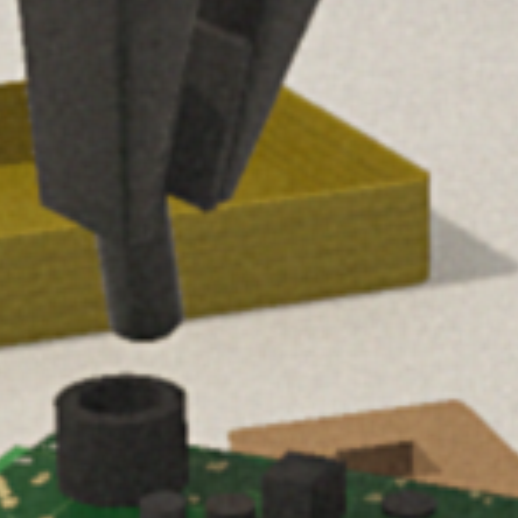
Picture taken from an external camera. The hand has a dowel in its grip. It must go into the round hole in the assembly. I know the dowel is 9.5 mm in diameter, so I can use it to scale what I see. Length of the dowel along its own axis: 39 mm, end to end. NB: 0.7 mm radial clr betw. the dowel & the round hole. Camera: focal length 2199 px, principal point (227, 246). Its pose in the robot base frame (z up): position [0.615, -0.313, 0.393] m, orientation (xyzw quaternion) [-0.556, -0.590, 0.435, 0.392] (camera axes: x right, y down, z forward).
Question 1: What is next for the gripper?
Tilt the dowel's tail end 6° right and 8° to the far side, pivoting on its tip. Move the dowel 3.8 mm left and 0.6 mm to the near side. Then slide it straight in.
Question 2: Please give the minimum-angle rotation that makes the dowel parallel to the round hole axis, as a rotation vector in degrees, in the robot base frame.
[-5, -9, 0]
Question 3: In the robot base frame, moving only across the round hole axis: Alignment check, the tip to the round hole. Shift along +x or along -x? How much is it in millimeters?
+x, 1.1 mm
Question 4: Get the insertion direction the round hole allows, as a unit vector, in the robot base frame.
[0.00, 0.00, -1.00]
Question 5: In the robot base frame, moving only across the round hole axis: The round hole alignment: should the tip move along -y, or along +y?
-y
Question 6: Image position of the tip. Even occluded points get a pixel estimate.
(148, 328)
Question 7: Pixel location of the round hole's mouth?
(120, 398)
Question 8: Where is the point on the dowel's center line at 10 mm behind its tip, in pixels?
(137, 257)
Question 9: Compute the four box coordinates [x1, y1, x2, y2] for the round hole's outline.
[77, 382, 163, 415]
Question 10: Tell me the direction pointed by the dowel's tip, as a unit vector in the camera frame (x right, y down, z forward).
[0.11, 0.89, 0.45]
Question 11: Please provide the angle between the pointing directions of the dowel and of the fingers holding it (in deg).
18°
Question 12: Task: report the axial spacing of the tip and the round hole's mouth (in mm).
9.0 mm
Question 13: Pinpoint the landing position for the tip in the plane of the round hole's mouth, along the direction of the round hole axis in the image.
(150, 395)
